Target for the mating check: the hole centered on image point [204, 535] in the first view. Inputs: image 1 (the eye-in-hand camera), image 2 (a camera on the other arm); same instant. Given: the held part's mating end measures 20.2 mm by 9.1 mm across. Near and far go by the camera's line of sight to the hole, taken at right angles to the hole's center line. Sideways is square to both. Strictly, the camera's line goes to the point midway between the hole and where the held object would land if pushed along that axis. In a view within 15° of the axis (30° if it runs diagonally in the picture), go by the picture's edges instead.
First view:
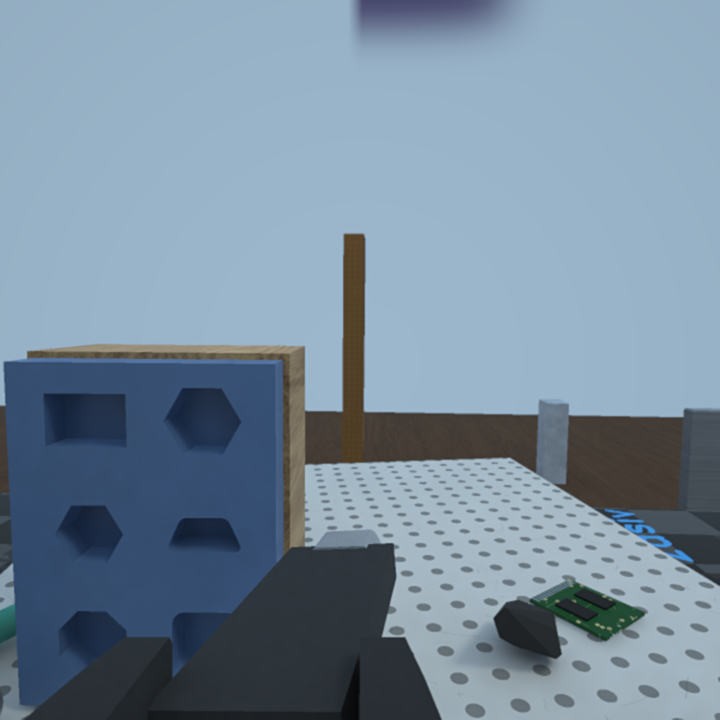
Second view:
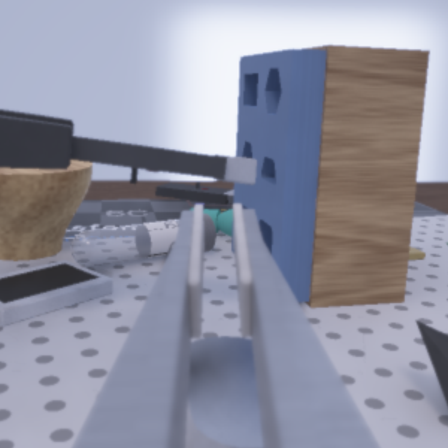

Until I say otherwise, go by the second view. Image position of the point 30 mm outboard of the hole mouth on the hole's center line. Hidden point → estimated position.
(203, 169)
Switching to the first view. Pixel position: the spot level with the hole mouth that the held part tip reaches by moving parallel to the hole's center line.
(352, 516)
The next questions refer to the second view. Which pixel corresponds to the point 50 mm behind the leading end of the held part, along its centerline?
(114, 152)
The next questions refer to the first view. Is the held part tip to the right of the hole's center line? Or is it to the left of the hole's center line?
Right
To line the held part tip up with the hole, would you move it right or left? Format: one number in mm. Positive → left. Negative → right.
39.5
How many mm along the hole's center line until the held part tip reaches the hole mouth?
21.2 mm
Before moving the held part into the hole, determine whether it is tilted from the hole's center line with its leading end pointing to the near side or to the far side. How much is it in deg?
Far side, 3 degrees
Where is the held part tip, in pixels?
(351, 547)
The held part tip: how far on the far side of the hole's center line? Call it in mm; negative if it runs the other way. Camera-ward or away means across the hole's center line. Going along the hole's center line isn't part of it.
-22.3
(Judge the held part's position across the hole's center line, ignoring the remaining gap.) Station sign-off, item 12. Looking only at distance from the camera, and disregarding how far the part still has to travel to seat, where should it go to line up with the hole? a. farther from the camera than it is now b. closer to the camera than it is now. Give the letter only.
a
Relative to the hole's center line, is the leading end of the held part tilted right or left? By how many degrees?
Right, 11 degrees
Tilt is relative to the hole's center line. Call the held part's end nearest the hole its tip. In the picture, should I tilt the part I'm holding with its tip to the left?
Yes
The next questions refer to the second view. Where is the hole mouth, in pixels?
(268, 169)
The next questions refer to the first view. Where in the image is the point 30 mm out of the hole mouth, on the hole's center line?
(167, 585)
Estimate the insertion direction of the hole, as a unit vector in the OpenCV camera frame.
[0.00, -0.08, 1.00]
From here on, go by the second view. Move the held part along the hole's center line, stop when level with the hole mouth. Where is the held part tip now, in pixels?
(307, 171)
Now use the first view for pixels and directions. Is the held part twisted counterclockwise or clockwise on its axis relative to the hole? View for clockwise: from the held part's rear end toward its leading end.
Counterclockwise
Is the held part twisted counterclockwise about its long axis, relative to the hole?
Yes
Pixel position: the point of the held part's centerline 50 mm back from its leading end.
(299, 641)
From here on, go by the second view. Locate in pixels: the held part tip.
(252, 171)
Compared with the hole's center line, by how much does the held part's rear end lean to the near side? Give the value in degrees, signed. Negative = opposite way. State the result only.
-8
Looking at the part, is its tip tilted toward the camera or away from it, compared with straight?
toward
